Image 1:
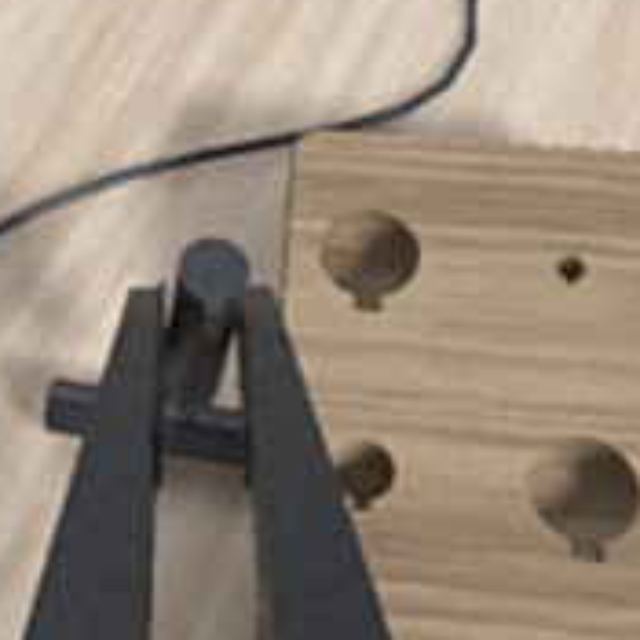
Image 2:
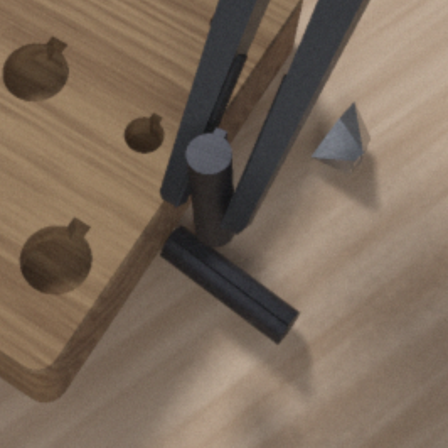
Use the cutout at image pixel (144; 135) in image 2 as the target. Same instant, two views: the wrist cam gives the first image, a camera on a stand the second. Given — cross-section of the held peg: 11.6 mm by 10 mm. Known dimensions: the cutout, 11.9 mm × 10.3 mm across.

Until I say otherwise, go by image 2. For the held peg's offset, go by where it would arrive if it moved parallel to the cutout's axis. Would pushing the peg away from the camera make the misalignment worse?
No

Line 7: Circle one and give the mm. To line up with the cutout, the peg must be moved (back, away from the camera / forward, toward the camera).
Back, away from the camera, 24 mm

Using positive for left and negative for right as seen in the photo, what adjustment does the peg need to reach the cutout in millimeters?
+19 mm

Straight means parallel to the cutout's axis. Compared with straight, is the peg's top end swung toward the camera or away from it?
The top end is swung away from the camera.

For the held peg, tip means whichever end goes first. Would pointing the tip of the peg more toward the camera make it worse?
Yes

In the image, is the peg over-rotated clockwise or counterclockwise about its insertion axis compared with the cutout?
counterclockwise

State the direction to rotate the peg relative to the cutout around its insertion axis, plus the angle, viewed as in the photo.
clockwise, 6°

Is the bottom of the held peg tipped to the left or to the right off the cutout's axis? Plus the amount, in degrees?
Right, 5°
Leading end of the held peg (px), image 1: x=188, y=383
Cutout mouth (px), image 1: x=362, y=469
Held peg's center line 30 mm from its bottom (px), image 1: x=208, y=294
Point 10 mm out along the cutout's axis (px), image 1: x=369, y=444
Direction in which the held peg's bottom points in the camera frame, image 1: [-0.09, 0.47, 0.88]
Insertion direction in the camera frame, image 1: [0.02, 0.49, 0.87]
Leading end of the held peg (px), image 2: x=215, y=228
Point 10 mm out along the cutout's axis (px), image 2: x=144, y=117
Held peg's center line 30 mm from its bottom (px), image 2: x=210, y=169
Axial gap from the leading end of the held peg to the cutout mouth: 1 mm
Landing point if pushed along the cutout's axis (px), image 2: x=215, y=229
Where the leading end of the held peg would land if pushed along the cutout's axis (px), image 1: x=188, y=384

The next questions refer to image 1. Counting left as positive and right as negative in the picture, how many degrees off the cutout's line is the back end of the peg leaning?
-6°

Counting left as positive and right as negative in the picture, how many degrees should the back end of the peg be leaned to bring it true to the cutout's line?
6°

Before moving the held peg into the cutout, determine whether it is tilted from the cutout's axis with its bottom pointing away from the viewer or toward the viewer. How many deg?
0°
